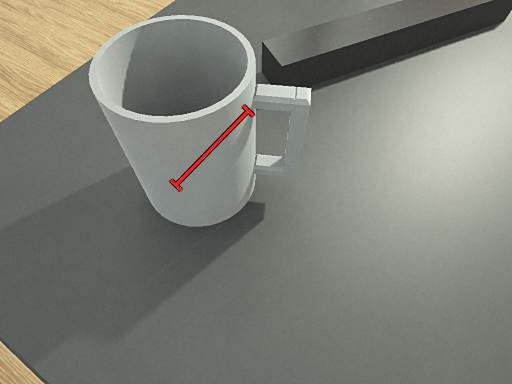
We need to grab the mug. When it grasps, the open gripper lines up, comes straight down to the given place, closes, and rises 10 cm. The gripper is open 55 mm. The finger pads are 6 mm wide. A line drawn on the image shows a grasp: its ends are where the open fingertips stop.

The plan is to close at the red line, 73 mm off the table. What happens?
A finger hits the mug on the way in.

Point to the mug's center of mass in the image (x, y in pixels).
(202, 140)
